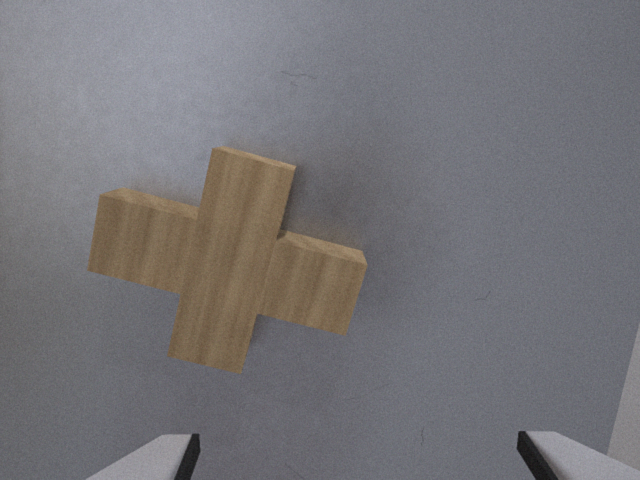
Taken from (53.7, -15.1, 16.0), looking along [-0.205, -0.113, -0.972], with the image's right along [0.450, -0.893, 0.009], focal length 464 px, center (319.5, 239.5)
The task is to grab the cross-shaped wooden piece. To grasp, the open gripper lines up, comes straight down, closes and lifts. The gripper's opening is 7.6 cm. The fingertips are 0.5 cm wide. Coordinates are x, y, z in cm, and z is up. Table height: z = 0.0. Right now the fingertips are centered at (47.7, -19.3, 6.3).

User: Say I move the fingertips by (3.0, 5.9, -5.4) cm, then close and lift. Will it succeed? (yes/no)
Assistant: yes

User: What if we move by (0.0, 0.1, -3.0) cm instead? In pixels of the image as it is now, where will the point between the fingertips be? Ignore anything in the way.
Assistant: (348, 374)

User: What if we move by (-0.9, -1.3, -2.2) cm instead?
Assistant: (376, 433)
